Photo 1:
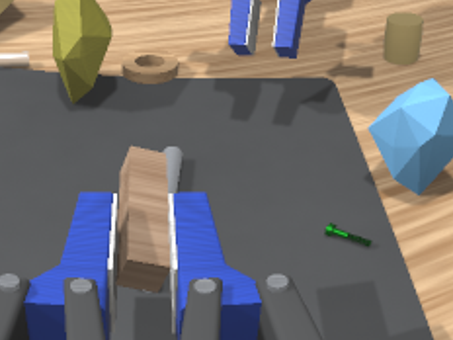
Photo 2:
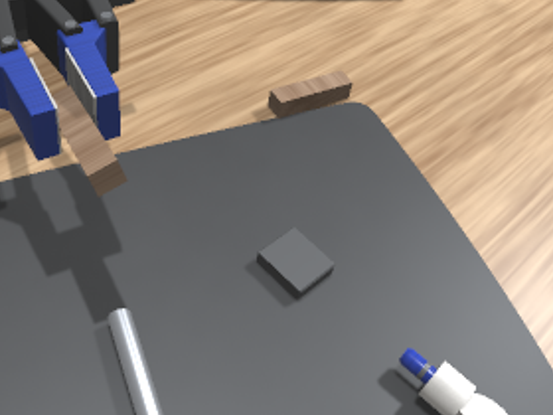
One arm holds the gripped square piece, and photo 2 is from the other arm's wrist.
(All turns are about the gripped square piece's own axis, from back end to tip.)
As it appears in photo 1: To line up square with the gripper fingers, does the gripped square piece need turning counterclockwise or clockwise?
Counterclockwise
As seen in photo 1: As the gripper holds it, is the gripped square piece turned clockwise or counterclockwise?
Clockwise
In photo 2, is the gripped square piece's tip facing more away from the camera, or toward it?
Toward
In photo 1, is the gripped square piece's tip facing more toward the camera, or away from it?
Away
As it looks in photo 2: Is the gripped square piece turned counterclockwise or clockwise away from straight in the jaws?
Counterclockwise
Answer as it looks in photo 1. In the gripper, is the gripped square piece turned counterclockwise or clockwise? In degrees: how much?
17 degrees clockwise
